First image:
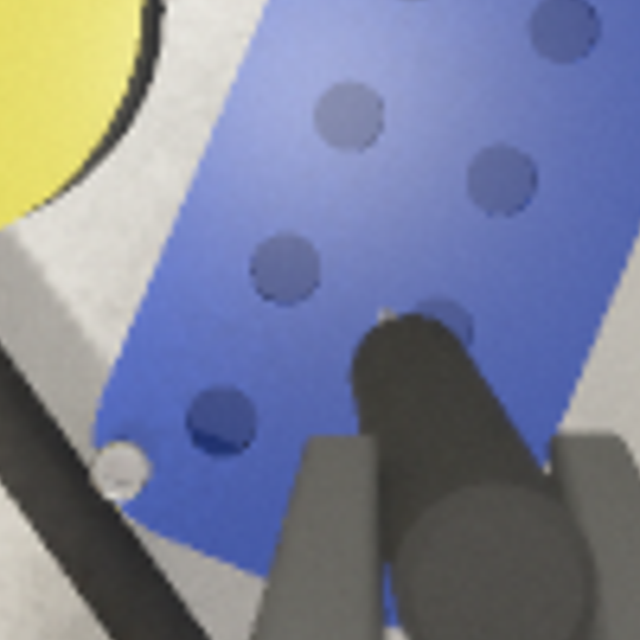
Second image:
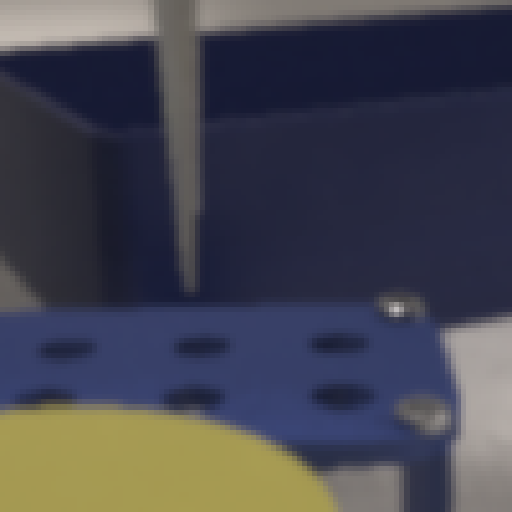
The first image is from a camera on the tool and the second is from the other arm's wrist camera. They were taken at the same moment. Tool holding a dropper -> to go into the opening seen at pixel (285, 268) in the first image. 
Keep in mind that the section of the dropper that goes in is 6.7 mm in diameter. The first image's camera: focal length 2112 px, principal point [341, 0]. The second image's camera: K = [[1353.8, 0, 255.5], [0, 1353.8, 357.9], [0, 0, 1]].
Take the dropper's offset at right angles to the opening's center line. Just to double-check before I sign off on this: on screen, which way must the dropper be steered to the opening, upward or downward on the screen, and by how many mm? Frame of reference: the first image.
Upward, 4 mm
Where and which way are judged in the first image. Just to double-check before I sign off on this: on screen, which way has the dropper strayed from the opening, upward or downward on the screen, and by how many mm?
Downward, 4 mm
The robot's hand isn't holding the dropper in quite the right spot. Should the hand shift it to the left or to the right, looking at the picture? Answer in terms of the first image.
It should shift it to the left.
